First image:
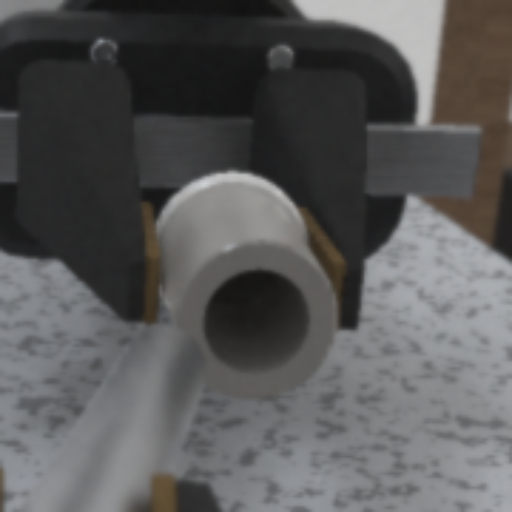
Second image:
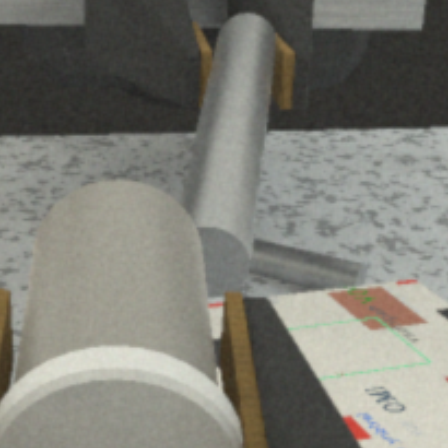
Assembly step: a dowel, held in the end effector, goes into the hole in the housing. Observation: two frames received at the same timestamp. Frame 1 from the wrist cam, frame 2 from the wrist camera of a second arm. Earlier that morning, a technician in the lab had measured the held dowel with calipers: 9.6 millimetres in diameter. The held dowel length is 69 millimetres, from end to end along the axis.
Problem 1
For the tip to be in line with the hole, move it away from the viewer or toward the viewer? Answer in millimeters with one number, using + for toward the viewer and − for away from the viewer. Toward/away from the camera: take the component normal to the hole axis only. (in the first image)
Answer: 0.6
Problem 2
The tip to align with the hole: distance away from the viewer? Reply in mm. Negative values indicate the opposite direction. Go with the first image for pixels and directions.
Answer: -0.6
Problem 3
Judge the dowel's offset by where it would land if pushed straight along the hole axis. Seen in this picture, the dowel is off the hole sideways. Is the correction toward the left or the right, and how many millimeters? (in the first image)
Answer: Toward the right, 11.2 mm
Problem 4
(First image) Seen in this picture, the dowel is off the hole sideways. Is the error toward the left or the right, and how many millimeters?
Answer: Toward the left, 11.2 mm
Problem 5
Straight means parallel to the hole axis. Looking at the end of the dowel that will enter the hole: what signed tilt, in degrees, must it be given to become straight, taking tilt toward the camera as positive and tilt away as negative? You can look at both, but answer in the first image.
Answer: 6°
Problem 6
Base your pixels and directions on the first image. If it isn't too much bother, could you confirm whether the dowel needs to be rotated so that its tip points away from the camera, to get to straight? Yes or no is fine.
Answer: No
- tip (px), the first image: [163, 370]
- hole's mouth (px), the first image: [256, 322]
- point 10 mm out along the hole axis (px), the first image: [265, 345]
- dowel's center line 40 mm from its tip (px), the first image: [113, 470]
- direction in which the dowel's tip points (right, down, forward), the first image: [0.16, -0.34, 0.93]
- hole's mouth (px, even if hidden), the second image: [117, 255]
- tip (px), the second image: [208, 263]
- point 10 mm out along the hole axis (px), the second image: [118, 215]
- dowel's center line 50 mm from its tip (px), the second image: [238, 89]
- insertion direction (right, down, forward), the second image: [0.00, 0.55, -0.84]
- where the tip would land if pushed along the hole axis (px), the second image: [211, 289]
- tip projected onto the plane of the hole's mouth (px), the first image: [160, 354]
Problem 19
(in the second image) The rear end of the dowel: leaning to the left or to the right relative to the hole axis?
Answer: right
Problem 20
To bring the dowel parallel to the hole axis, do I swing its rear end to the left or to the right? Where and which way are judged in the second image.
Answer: left
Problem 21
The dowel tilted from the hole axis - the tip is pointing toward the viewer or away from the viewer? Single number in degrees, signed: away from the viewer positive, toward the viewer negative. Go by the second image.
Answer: 3
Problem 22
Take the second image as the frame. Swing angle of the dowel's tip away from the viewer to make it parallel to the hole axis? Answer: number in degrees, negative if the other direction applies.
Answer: -3
